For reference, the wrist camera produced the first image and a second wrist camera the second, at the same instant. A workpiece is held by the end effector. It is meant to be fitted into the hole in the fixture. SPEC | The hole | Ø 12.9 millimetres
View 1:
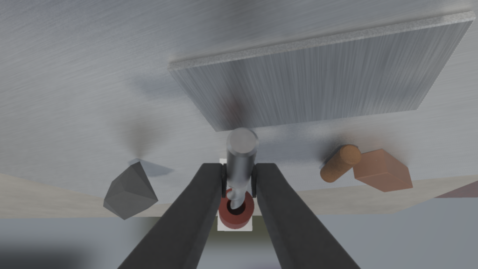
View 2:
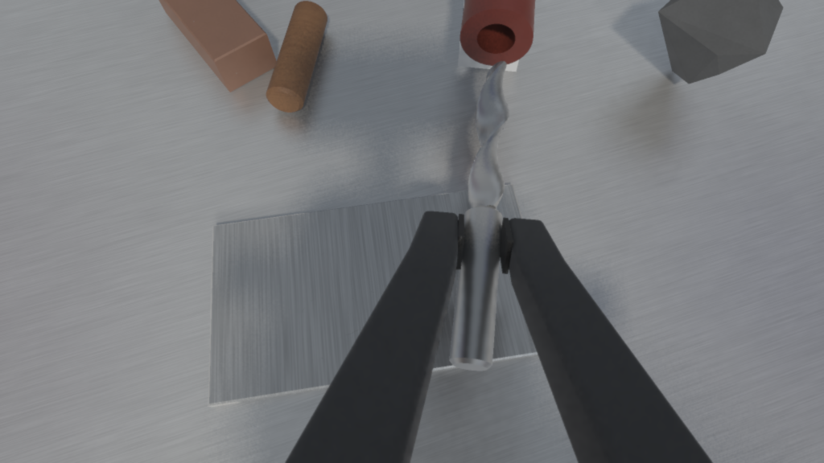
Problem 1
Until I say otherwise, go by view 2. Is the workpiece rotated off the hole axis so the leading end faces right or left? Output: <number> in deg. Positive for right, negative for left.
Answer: 0
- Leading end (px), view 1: [235, 200]
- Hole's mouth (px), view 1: [236, 205]
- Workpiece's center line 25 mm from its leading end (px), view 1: [236, 191]
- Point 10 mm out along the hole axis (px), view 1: [236, 202]
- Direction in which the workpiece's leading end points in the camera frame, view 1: [-0.04, 0.41, 0.91]
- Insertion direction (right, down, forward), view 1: [-0.04, 0.42, 0.91]
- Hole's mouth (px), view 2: [496, 39]
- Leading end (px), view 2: [496, 71]
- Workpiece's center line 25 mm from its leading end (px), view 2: [490, 134]
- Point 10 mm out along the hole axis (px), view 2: [493, 61]
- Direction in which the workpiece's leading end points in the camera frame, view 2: [0.14, -0.90, 0.42]
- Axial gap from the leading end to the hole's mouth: 14.3 mm
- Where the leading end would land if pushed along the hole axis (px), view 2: [499, 39]
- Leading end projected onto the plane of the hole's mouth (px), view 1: [234, 205]

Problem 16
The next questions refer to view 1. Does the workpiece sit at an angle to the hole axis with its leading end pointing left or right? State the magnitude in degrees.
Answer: 0 degrees

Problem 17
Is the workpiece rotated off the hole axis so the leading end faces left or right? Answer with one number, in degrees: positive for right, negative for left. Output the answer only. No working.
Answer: 0
